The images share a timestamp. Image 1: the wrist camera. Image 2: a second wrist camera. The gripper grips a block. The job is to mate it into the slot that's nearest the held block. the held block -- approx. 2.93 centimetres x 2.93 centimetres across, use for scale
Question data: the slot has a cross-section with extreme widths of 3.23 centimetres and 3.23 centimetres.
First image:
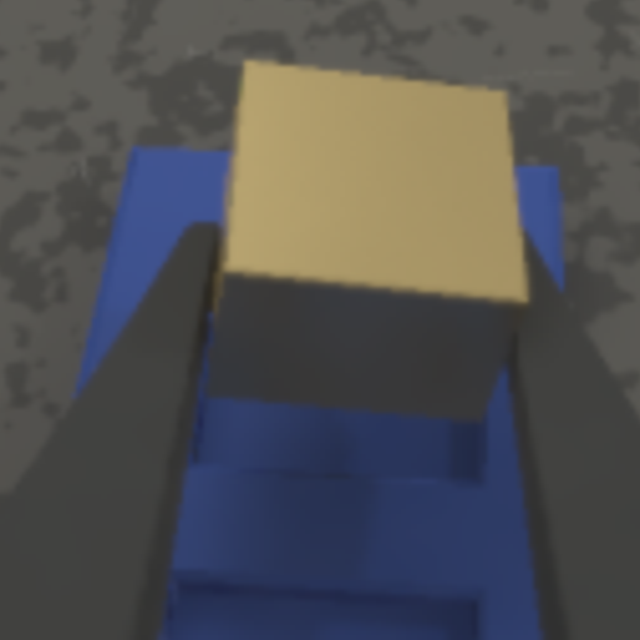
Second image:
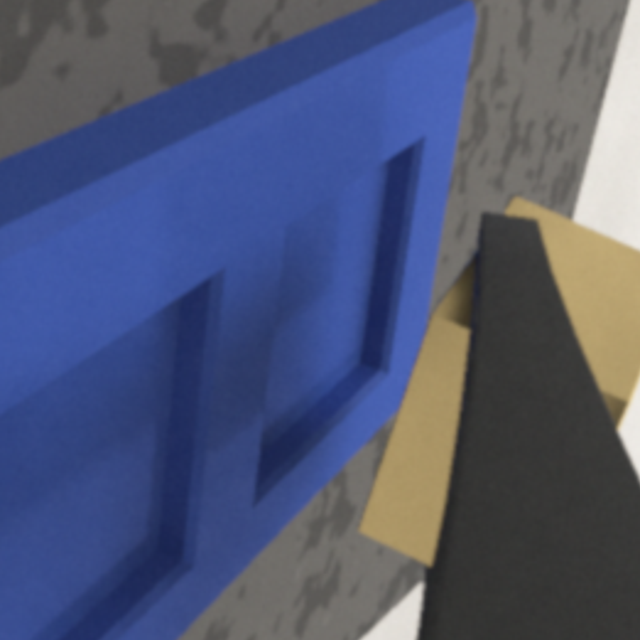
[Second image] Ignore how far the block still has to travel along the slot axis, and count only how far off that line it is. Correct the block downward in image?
No

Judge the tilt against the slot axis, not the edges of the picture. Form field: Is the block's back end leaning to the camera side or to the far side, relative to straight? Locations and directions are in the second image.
The back end leans 9.8° to the far side.

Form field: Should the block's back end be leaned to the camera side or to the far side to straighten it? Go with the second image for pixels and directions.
The back end should be leaned 9.8° to the camera side.

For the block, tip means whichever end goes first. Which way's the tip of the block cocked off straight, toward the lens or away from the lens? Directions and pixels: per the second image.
Toward

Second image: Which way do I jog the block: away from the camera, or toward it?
away

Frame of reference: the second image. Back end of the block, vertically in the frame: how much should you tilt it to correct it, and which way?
5.0°, up

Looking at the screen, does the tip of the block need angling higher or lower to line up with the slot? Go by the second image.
Lower

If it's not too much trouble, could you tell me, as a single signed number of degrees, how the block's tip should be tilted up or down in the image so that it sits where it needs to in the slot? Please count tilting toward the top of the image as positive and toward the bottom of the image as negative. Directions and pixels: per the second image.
-5.0°
